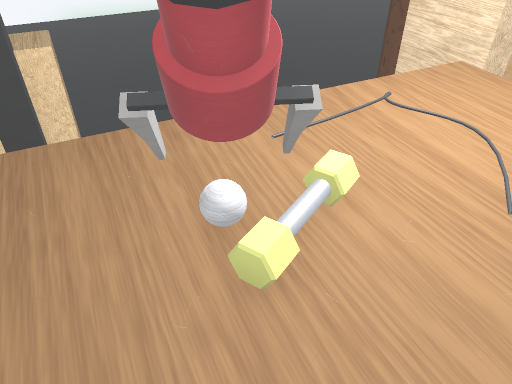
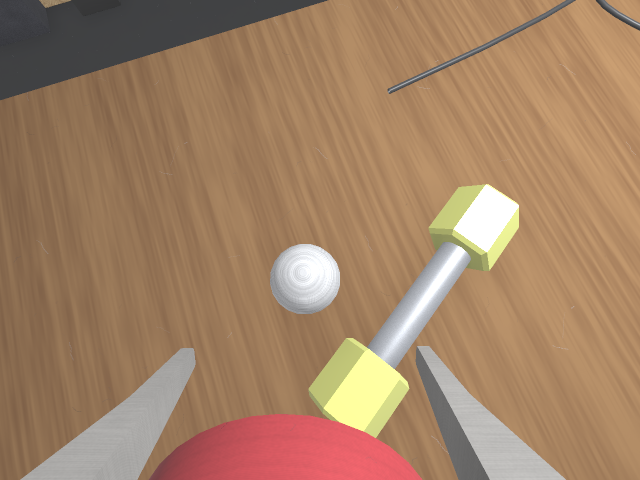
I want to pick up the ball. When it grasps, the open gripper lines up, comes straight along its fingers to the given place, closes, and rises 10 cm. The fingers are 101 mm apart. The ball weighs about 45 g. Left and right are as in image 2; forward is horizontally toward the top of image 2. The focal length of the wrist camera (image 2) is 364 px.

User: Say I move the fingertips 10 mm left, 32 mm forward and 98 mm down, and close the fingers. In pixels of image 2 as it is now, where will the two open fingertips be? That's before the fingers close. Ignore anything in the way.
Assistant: [231, 305] and [368, 303]

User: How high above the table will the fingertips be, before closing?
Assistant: 25 mm

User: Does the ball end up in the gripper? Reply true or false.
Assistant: false
